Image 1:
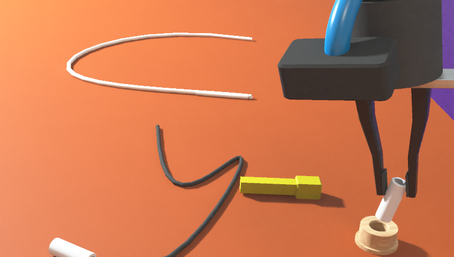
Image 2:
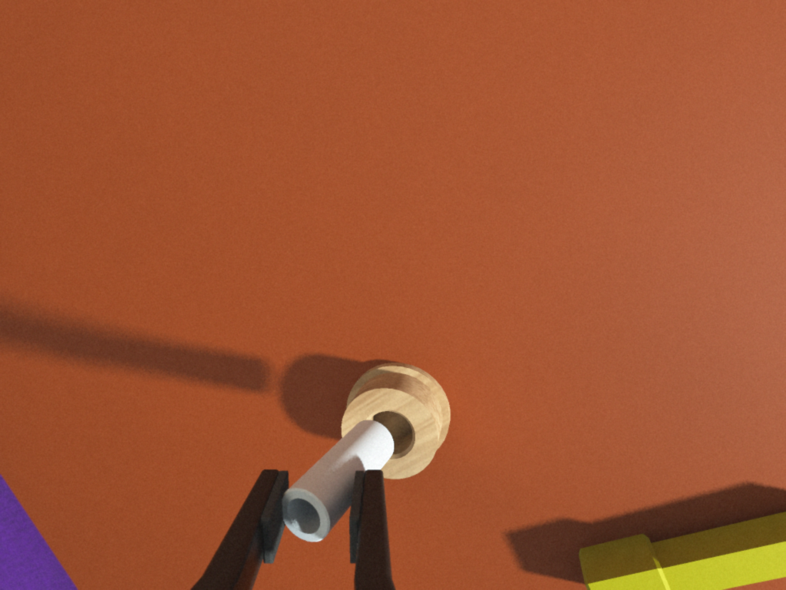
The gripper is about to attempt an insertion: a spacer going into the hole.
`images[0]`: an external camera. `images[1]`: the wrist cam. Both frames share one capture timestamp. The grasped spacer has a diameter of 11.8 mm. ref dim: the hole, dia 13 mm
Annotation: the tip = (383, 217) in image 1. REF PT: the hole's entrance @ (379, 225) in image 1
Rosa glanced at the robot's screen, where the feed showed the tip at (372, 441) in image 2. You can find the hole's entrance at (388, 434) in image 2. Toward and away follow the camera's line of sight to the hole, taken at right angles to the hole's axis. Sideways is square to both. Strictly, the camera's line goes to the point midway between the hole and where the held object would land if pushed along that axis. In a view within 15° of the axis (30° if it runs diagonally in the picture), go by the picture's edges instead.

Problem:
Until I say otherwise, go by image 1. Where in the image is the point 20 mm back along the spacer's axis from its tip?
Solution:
(393, 194)
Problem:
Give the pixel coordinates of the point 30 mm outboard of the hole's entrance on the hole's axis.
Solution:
(385, 189)
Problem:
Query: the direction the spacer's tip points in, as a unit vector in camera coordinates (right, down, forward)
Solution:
[-0.26, 0.84, 0.47]
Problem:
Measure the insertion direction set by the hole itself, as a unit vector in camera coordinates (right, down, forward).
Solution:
[-0.06, 0.91, 0.42]
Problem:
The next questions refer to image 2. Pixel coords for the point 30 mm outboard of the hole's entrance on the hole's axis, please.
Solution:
(359, 501)
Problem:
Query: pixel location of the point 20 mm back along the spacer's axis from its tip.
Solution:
(332, 484)
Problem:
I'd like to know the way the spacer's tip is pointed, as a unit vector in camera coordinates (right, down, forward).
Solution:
[0.40, -0.22, 0.89]
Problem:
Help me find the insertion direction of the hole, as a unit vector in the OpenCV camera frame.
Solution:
[0.20, -0.22, 0.95]
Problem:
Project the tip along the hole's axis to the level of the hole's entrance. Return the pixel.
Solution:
(381, 423)
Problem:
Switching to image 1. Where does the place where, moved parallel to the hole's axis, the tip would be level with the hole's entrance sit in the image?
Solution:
(381, 228)
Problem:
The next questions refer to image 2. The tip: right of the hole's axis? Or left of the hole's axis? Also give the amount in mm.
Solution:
3.1 mm left
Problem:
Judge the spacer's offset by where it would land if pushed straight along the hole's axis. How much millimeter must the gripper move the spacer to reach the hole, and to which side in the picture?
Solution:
3.1 mm to the right
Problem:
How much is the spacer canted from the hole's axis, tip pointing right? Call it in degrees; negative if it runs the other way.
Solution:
11
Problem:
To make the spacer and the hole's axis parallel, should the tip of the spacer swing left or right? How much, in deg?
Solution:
11° left
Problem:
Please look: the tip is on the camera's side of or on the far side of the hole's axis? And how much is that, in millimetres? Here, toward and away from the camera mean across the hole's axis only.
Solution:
1.9 mm to the camera's side
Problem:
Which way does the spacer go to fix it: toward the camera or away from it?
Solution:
Away from the camera, 1.9 mm.
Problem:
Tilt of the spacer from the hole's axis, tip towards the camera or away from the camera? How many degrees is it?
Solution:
5° towards
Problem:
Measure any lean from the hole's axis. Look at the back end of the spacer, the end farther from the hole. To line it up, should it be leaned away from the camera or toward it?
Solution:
Toward it
